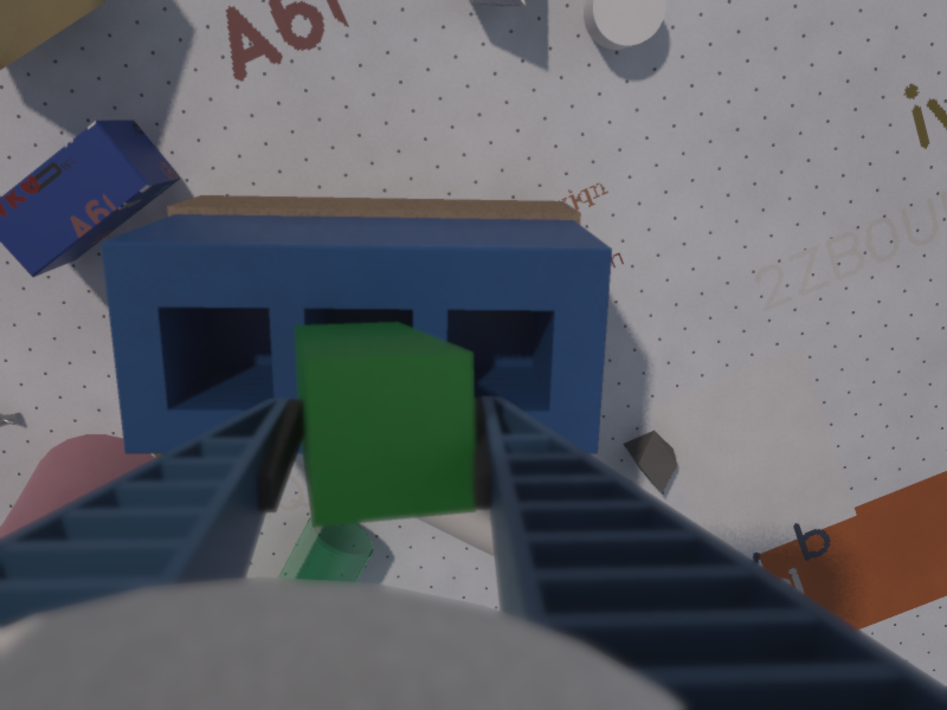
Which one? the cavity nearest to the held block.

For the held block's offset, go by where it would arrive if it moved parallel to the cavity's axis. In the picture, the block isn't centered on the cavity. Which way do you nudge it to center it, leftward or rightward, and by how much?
Rightward, 1.4 mm

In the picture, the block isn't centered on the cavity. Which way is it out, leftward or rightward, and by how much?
Leftward, 1.4 mm

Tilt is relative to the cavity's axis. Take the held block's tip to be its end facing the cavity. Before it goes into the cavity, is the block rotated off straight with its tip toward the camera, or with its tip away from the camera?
It's rotated with its tip away from the camera.

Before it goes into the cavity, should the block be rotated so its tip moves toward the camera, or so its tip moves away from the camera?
It should be rotated so its tip moves toward the camera.

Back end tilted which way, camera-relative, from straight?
Toward the camera.

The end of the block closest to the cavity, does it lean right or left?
It leans left.

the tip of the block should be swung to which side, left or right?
right

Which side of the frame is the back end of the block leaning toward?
Right
